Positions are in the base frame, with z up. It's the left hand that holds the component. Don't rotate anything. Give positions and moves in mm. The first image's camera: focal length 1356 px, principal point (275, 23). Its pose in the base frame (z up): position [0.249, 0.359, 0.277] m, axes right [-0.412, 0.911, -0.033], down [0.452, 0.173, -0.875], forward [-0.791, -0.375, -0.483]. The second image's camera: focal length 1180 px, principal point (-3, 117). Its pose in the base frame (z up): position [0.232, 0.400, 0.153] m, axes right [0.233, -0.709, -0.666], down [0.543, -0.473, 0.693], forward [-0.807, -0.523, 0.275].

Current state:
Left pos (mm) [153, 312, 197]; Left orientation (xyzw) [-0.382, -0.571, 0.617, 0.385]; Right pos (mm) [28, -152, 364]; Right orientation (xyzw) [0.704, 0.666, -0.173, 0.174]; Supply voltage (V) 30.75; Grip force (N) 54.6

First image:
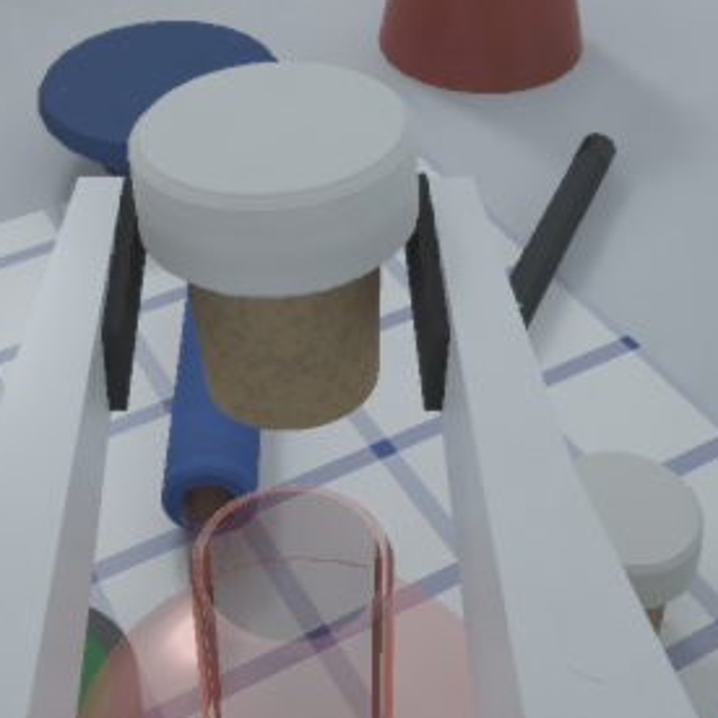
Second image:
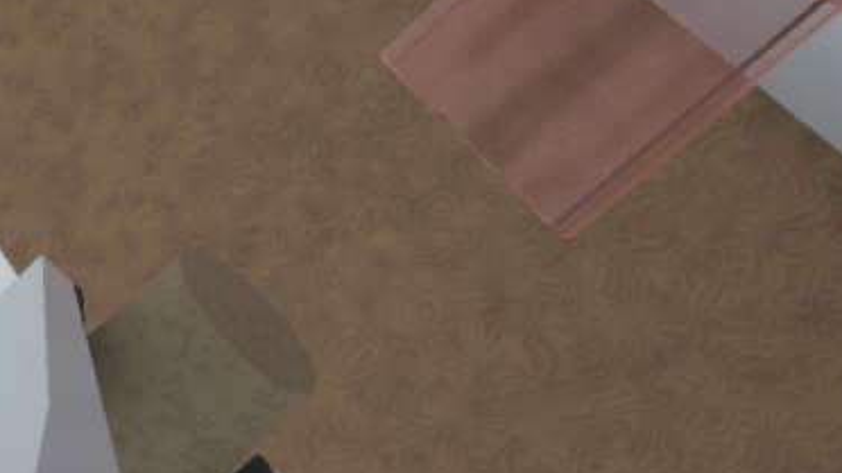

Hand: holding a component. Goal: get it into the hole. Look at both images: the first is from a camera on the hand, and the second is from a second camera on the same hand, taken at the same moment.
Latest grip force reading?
54.6 N
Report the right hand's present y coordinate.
-152 mm
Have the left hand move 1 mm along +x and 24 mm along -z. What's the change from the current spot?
[1, 0, -24]
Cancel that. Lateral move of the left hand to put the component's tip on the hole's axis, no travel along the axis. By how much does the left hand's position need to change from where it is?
[2, 0, 0]
